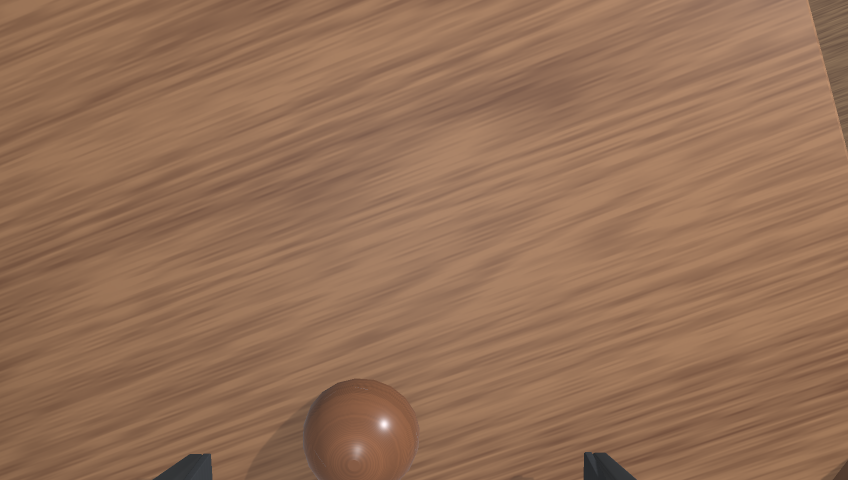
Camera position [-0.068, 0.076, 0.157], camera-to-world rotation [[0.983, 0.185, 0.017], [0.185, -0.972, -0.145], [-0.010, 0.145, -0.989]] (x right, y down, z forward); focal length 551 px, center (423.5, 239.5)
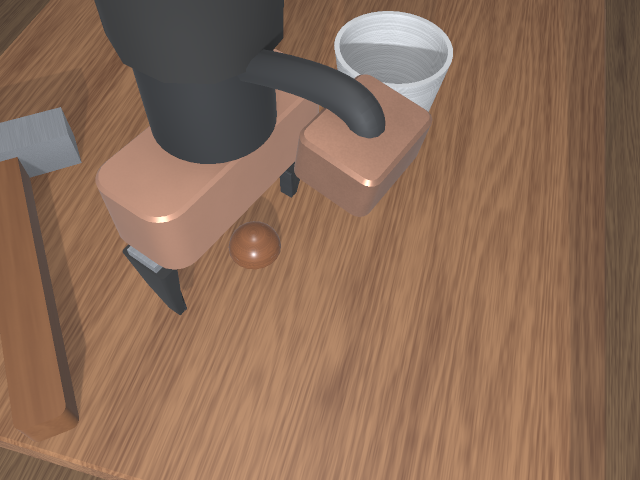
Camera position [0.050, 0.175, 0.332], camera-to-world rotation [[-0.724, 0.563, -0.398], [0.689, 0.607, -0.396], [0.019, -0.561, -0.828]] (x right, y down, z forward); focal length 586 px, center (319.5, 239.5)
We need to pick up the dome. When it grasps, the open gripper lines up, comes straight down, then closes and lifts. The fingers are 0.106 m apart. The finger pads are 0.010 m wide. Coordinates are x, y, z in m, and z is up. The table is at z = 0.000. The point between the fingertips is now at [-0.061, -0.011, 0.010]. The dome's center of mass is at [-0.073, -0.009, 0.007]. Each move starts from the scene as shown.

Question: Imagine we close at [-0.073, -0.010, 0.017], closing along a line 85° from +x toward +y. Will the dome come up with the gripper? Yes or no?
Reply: No

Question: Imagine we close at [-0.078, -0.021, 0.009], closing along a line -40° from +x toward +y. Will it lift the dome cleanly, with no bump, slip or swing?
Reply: No.

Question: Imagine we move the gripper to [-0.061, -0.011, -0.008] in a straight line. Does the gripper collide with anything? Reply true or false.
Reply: true

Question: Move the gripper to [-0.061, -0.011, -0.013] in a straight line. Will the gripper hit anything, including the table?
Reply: Yes.
